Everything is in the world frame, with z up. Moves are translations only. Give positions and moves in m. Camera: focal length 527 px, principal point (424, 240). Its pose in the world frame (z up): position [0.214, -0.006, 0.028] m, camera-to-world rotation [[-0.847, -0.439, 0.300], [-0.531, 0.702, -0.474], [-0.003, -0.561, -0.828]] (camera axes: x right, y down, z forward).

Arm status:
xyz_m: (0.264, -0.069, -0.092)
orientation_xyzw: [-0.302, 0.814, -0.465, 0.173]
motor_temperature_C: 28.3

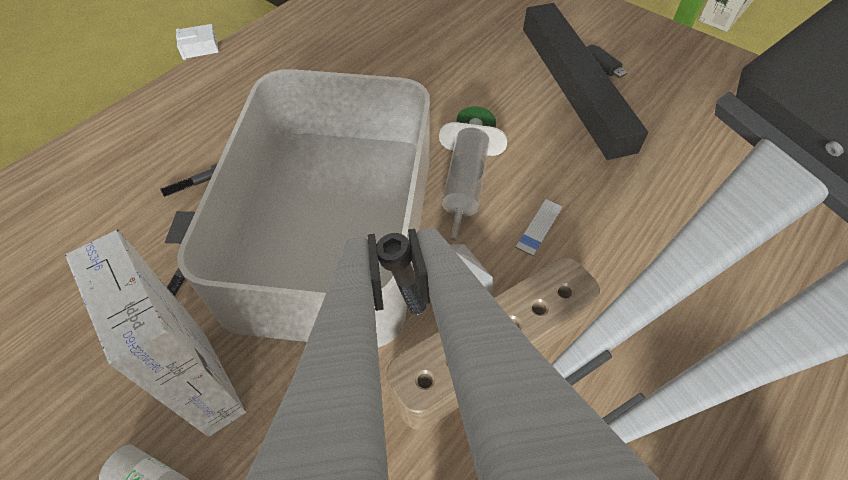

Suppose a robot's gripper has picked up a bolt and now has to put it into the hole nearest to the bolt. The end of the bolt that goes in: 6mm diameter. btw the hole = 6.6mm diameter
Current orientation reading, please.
[-0.302, 0.814, -0.465, 0.173]

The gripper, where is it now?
(0.264, -0.069, -0.092)

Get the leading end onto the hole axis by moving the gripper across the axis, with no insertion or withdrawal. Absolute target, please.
(0.262, -0.071, -0.092)

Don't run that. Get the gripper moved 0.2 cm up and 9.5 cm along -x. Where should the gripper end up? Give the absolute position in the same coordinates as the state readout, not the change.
(0.169, -0.069, -0.090)
